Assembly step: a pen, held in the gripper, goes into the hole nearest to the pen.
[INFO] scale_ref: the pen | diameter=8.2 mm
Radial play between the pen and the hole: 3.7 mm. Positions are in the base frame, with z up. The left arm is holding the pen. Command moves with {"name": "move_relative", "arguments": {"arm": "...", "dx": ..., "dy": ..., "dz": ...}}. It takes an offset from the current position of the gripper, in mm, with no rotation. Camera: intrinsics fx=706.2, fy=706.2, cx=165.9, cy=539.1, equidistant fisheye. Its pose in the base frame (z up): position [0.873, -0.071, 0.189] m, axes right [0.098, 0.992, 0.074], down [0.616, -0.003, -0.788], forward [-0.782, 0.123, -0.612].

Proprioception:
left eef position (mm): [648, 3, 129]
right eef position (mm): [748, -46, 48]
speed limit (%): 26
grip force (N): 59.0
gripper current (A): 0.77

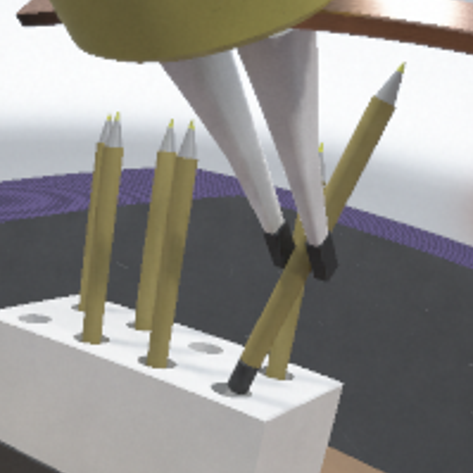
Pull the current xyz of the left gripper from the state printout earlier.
[648, 3, 129]
